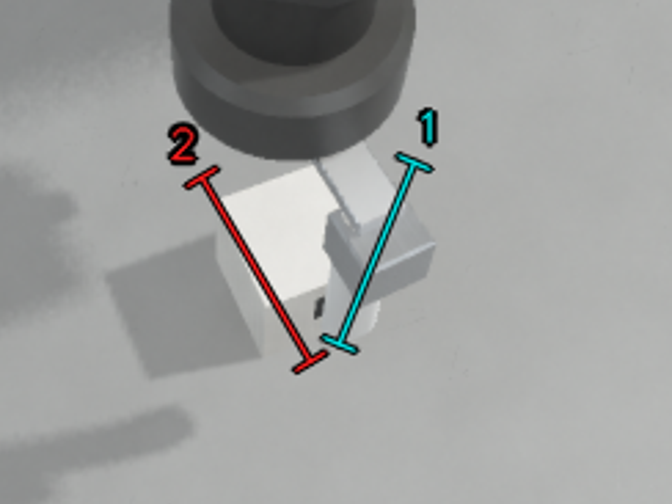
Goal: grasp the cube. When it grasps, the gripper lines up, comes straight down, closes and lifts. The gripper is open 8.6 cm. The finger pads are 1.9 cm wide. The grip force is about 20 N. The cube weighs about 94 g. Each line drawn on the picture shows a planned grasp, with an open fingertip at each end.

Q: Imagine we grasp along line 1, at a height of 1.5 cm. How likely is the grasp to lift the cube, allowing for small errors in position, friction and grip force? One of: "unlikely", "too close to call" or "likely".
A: unlikely
